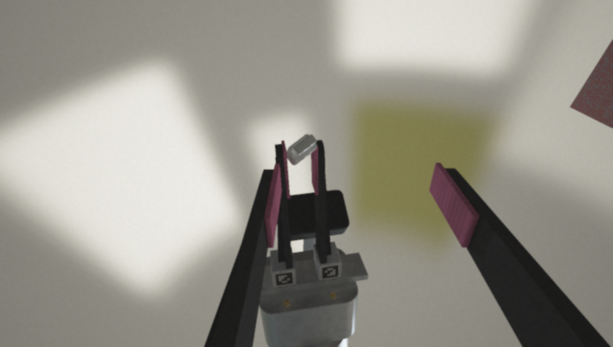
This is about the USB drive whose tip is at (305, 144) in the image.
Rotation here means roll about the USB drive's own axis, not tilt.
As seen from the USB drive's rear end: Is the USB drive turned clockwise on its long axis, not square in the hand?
Yes
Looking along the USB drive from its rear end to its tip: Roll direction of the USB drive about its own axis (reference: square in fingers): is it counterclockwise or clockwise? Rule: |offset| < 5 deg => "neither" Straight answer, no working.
Clockwise
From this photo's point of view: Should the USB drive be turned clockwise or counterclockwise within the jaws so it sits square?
Clockwise
